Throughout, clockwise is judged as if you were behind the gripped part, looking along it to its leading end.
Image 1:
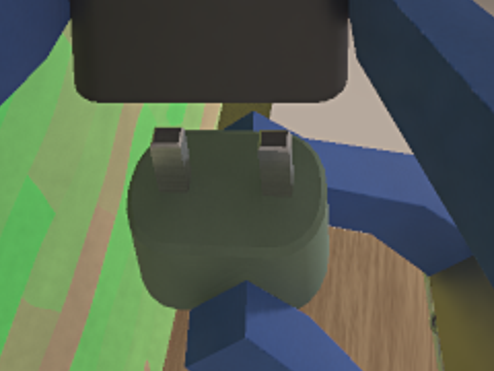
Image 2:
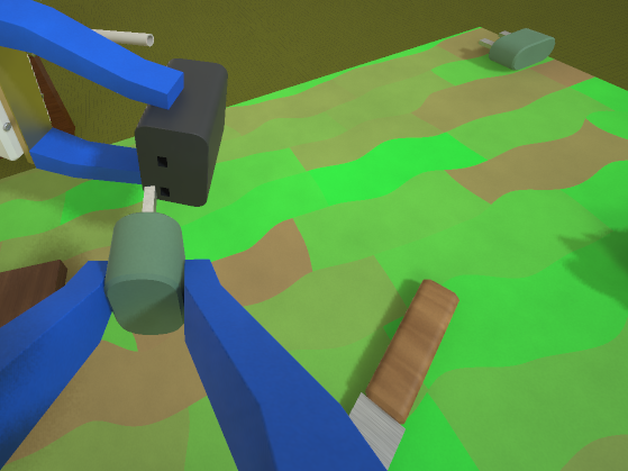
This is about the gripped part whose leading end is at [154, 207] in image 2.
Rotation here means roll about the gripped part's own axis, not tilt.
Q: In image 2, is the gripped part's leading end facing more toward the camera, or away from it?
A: Away
